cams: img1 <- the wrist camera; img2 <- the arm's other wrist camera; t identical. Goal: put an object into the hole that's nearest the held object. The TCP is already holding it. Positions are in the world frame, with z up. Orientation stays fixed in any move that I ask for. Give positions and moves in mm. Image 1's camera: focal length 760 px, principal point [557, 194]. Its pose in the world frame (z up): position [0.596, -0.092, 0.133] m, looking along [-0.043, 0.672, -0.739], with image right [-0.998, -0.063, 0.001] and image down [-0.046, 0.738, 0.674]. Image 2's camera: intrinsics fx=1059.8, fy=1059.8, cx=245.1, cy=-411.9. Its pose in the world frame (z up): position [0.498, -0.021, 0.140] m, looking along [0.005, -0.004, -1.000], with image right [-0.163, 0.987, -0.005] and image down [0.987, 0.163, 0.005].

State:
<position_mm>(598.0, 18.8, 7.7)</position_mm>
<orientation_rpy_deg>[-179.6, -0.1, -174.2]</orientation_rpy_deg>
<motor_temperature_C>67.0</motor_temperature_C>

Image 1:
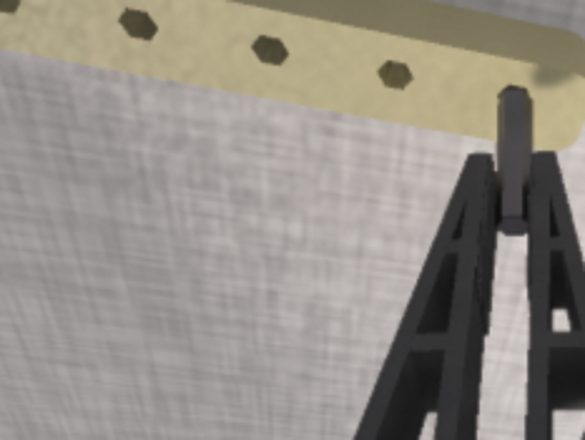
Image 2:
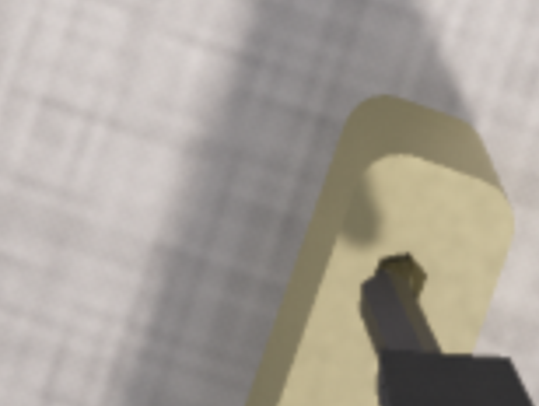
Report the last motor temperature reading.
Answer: 67.0 C
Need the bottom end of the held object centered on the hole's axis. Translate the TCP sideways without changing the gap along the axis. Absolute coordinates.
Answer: (598.4, 21.9, 7.7)
